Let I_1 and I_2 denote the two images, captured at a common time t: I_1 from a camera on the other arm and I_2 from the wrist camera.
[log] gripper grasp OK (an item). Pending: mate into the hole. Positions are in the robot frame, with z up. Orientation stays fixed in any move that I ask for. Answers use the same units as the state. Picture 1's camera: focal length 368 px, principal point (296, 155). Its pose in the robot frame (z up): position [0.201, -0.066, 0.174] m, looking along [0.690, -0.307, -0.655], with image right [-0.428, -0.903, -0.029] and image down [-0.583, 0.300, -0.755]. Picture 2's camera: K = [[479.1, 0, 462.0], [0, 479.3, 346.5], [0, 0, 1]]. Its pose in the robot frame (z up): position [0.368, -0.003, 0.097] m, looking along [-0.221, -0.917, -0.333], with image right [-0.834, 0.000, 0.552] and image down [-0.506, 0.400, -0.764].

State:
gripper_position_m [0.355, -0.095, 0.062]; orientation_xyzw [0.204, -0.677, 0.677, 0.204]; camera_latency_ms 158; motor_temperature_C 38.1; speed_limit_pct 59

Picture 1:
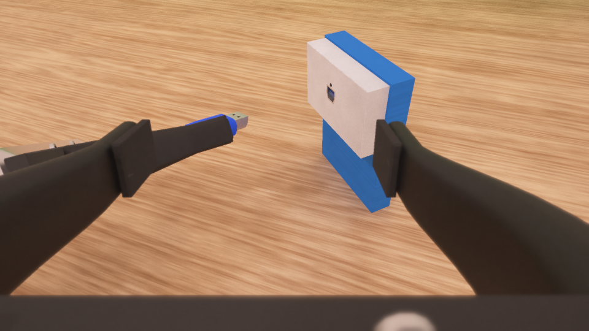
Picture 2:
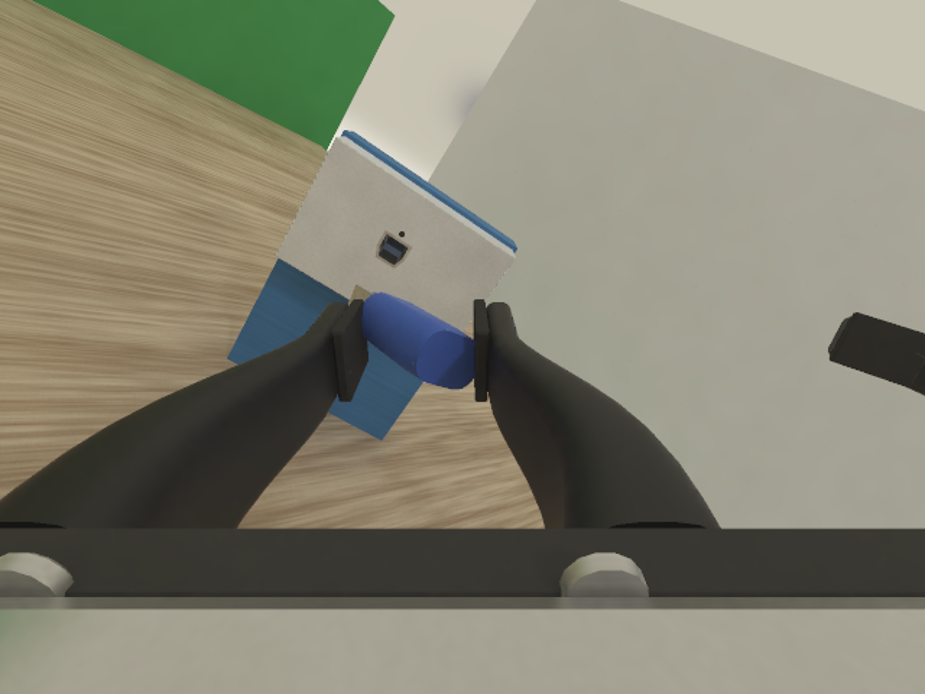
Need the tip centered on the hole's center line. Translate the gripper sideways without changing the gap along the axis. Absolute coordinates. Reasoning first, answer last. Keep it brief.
Now at [0.355, -0.095, 0.062]
Move by [0.001, 0.000, -0.001]
x: 0.355 + 0.001 = 0.356
y: -0.095 + 0.000 = -0.095
z: 0.062 - 0.001 = 0.061
Answer: [0.356, -0.095, 0.061]
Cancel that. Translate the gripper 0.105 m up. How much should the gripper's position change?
[0.000, 0.000, 0.105]
